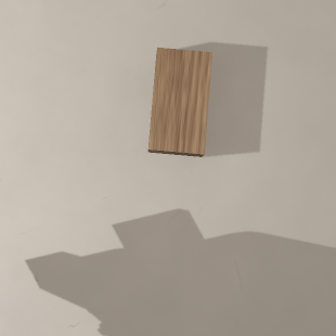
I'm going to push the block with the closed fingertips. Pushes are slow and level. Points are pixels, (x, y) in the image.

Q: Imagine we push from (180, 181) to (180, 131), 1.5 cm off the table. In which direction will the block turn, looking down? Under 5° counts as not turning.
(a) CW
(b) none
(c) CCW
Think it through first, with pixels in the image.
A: In the image, it goes mostly up.
The center of mass is at (179, 102).
The push's line passes through the center of mass.
Pushing up, through the center of mass, slides it with almost no turn.
Answer: b
